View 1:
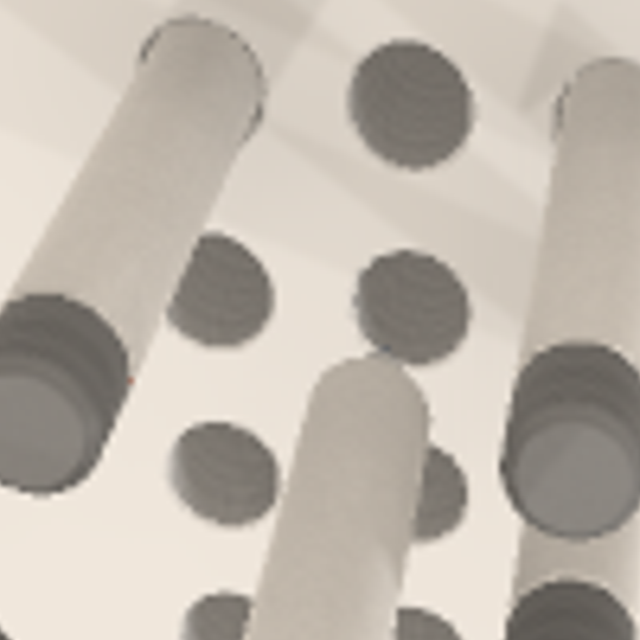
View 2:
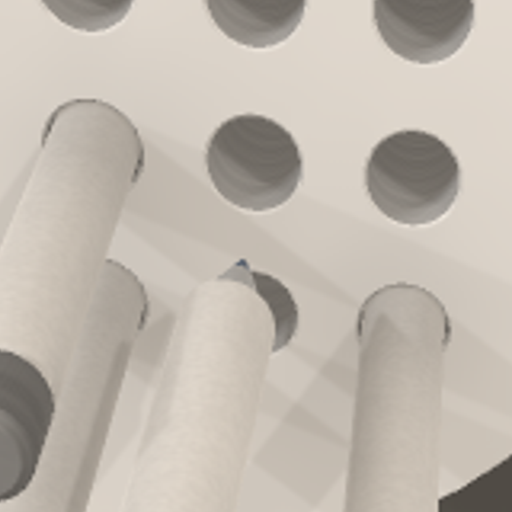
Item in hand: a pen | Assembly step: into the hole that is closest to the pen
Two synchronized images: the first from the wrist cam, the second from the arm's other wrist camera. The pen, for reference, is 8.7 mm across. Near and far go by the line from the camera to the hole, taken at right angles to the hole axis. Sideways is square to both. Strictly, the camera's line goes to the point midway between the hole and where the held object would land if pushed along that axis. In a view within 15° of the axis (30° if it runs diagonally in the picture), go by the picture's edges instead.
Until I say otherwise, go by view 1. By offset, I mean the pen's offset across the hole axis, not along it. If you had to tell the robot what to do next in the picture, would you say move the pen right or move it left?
I'd say move it right.

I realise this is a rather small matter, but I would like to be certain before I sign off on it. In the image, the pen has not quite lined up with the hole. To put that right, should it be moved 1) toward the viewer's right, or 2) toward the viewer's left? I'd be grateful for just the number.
1

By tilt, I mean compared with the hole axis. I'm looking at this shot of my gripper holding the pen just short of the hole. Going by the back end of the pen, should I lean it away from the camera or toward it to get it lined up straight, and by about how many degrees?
Away from the camera, 1.8°

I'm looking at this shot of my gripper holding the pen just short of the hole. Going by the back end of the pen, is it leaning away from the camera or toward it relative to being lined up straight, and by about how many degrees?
Toward the camera, 1.8°

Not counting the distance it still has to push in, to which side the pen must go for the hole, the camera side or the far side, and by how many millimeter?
To the far side, 2.9 mm.

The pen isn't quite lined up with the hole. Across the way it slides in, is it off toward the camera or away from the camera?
toward
